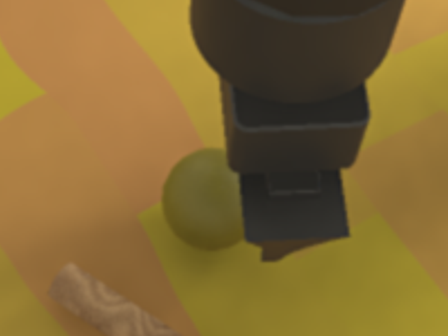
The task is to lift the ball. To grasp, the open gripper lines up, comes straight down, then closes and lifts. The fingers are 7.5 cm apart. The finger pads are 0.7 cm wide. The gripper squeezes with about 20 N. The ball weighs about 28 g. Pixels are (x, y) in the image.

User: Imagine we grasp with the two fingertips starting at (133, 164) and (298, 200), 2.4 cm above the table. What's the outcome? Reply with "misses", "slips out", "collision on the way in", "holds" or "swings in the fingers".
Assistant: holds
